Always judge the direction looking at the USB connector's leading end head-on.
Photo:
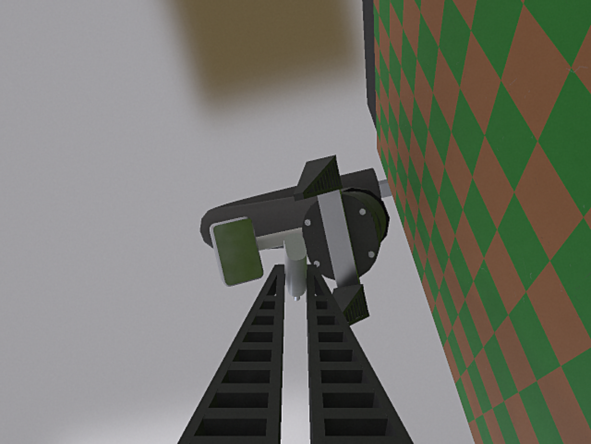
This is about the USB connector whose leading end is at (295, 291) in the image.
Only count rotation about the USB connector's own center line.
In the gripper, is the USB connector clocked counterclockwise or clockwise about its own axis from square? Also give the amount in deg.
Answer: 11.0° clockwise
